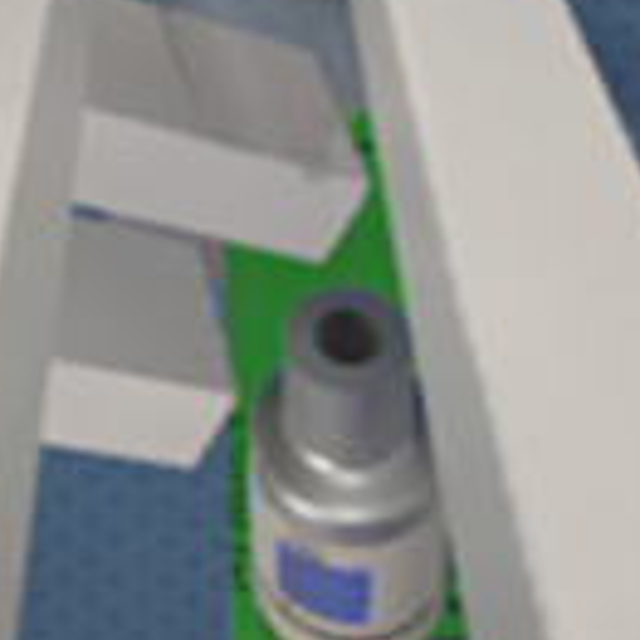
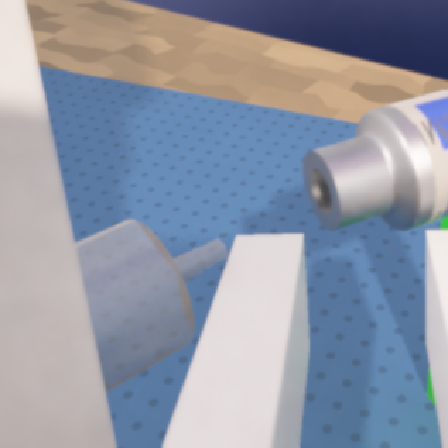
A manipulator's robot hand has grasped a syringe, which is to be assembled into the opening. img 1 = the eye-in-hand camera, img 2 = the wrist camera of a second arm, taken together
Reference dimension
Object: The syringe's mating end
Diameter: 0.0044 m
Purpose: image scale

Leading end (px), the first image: (317, 172)
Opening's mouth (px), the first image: (348, 336)
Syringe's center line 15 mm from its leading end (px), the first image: (282, 67)
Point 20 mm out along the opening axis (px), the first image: (348, 195)
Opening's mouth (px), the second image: (320, 190)
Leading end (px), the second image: (221, 248)
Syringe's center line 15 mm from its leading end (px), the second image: (143, 289)
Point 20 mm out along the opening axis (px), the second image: (217, 222)
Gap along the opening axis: 21 mm
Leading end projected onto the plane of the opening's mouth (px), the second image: (329, 213)
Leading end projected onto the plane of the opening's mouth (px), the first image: (318, 316)

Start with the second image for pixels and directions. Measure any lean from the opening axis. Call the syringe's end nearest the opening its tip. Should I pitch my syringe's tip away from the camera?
No.

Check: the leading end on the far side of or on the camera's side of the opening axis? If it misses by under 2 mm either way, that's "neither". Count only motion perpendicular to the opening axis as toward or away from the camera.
neither

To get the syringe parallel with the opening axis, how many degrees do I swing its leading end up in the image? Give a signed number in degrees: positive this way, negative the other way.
-9

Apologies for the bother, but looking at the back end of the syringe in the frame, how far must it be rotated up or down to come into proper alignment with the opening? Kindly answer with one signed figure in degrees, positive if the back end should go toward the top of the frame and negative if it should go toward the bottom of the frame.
+9°

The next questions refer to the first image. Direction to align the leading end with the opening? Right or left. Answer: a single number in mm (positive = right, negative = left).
4

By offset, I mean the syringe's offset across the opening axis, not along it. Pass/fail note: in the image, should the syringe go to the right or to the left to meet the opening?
To the right
